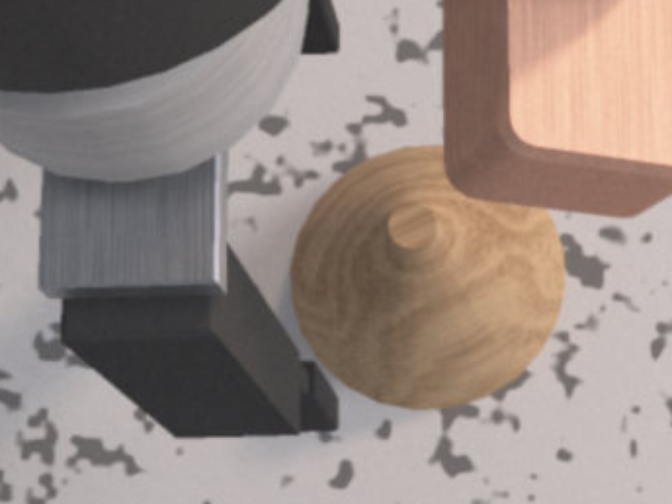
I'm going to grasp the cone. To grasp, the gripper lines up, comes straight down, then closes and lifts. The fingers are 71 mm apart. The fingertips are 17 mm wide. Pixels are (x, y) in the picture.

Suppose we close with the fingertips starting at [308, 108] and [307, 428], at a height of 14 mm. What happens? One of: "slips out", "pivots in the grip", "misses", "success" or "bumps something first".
slips out
